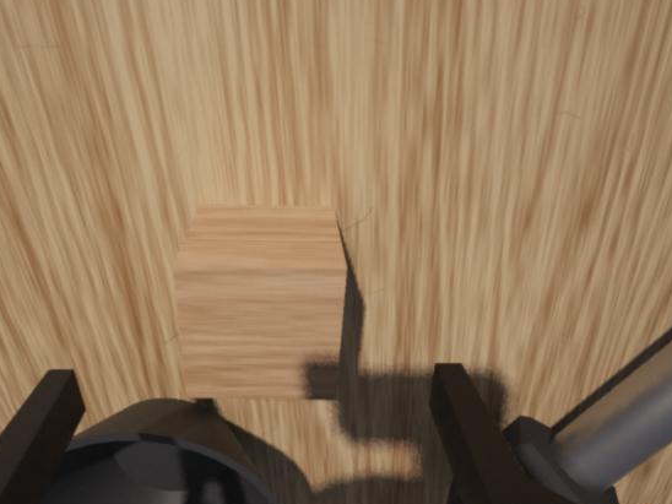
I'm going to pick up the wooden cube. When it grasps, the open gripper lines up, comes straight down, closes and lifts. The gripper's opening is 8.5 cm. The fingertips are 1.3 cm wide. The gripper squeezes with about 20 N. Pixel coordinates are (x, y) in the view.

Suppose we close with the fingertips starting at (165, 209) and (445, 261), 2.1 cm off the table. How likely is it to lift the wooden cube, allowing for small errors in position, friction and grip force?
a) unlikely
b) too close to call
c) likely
b
